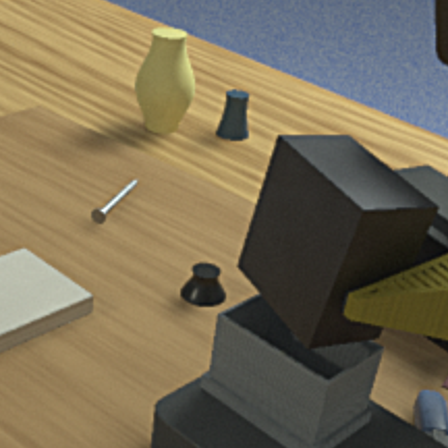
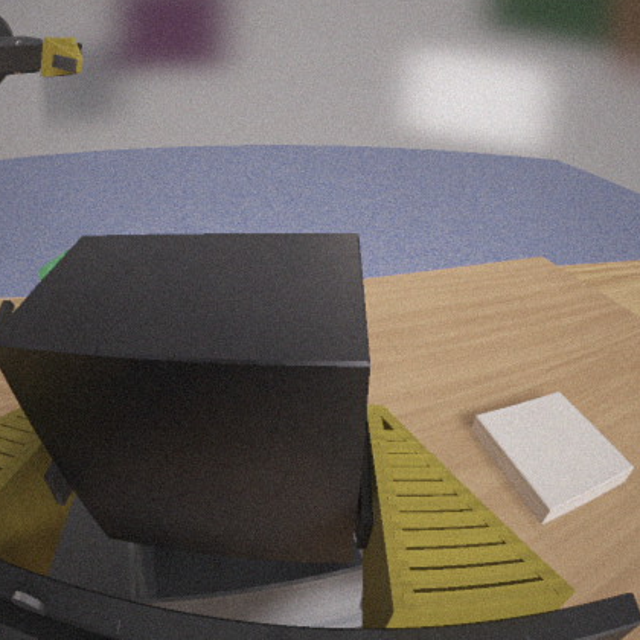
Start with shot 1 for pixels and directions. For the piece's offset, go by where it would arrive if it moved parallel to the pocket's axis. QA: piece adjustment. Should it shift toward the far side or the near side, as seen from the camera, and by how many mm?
Far side, 1.3 mm
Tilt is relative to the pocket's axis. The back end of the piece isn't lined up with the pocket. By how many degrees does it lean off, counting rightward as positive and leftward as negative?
+7°
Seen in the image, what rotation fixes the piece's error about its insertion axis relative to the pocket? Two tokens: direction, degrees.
anticlockwise 18
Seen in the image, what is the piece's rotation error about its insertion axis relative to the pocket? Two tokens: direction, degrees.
clockwise 18
